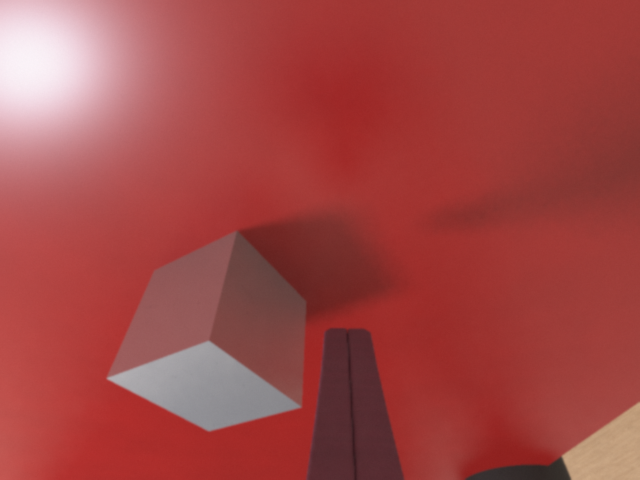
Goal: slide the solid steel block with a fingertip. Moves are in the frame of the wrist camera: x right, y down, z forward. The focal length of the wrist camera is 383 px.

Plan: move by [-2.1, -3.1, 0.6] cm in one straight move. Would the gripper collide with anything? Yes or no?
No

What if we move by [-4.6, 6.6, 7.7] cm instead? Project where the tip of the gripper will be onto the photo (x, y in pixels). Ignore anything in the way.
[244, 427]
